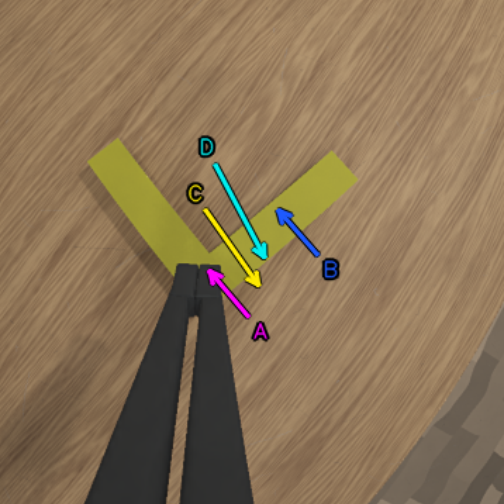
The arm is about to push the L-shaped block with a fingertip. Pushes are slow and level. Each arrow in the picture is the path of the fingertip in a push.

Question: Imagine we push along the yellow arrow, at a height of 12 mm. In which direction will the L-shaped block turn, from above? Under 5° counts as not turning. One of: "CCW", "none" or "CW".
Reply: none
